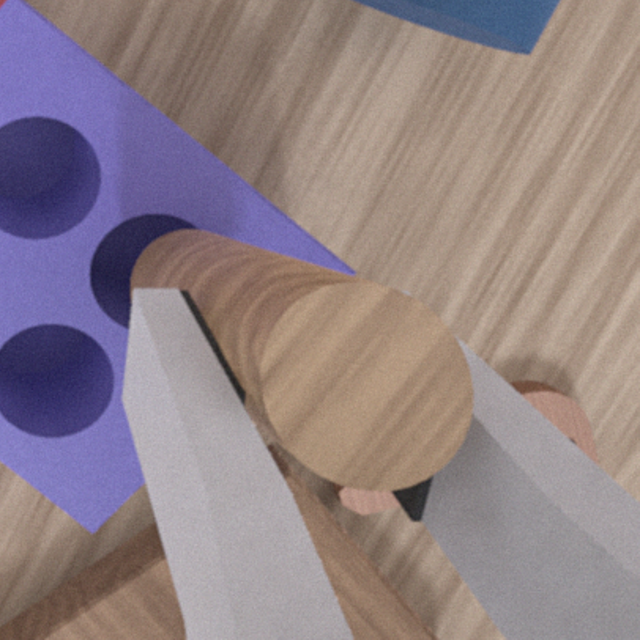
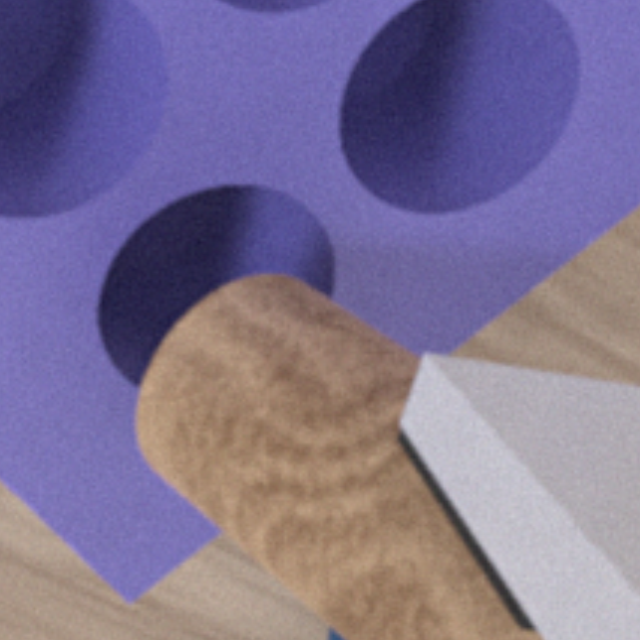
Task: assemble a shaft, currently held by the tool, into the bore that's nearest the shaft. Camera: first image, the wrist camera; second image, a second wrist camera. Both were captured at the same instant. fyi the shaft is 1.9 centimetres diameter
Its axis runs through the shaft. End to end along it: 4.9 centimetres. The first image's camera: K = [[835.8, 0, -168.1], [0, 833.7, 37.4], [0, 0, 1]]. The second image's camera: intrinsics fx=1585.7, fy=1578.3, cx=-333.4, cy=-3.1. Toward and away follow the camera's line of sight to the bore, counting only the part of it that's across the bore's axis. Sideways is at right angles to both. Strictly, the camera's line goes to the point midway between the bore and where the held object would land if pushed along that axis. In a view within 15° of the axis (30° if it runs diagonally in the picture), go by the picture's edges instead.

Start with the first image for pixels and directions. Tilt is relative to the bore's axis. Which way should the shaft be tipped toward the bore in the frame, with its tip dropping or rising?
rising
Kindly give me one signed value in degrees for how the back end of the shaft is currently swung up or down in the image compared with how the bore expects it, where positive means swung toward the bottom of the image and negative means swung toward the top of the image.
-16°
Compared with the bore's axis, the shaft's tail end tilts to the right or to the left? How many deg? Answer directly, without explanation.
2 deg left
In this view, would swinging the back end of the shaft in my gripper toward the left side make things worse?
Yes
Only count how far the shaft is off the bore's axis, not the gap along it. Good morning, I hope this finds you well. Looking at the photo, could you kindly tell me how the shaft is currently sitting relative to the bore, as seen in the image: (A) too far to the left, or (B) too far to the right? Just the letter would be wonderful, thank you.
B
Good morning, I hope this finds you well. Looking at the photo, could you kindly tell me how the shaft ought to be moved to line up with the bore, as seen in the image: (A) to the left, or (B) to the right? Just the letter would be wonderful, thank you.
A
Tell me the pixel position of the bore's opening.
[154, 274]
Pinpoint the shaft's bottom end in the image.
[194, 292]
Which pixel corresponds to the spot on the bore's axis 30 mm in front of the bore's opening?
[228, 377]
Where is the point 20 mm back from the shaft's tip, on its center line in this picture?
[246, 320]
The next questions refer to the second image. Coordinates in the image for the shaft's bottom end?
[234, 381]
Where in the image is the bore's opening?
[217, 296]
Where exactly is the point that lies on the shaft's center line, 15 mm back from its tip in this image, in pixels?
[383, 494]
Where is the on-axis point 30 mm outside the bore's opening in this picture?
[431, 534]
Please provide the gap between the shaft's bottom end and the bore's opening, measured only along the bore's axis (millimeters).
6
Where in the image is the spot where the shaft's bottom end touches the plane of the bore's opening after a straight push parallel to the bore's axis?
[201, 341]
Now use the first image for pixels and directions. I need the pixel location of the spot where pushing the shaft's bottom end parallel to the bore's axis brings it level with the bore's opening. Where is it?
[181, 276]
